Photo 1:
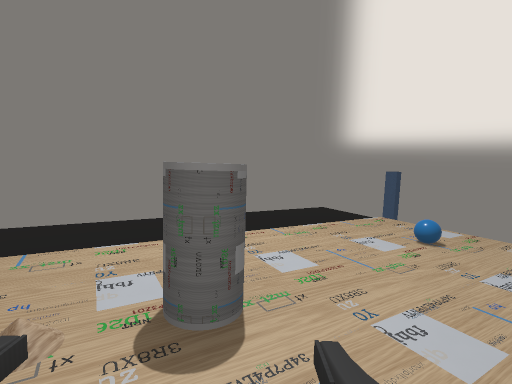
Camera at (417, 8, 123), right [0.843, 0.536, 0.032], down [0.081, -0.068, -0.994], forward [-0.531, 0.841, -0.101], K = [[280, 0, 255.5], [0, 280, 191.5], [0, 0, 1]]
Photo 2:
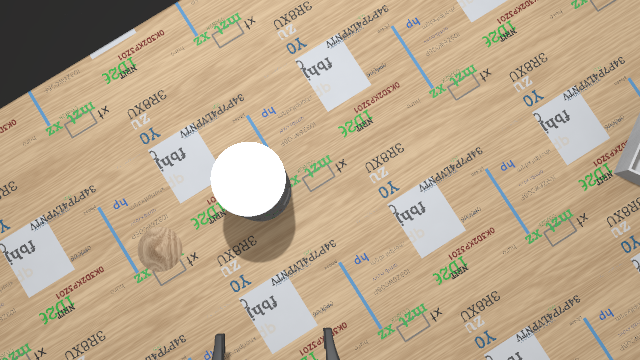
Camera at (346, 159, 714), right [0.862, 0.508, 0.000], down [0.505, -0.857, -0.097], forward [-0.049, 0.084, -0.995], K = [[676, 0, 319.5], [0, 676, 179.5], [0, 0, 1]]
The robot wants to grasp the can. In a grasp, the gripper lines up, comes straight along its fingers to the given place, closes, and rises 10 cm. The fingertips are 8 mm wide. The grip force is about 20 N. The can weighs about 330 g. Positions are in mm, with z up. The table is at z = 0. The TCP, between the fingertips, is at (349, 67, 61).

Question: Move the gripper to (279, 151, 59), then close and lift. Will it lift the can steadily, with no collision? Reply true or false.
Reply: false

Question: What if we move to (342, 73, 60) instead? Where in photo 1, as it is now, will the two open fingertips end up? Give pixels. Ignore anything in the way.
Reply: (38, 333) and (300, 338)
